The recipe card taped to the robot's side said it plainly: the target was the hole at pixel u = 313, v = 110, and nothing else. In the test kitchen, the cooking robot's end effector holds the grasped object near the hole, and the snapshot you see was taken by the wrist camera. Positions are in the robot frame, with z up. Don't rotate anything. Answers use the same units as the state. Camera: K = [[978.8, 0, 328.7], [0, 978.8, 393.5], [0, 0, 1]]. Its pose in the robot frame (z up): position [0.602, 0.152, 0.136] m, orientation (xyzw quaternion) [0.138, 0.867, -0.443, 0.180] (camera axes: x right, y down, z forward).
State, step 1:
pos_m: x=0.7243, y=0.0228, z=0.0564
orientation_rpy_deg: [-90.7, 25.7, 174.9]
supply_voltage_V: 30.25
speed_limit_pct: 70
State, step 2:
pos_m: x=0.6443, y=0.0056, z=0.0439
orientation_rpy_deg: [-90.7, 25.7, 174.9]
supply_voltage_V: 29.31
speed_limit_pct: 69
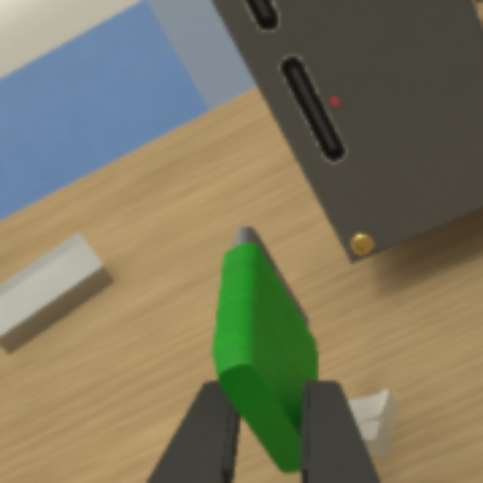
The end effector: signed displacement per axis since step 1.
x=-0.0800, y=-0.0172, z=-0.0125

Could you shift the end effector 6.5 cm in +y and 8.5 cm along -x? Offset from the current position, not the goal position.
x=-0.0850, y=0.0650, z=0.0000

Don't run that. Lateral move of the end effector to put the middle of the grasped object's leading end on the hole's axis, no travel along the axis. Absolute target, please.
x=0.6289, y=0.0069, z=0.0564
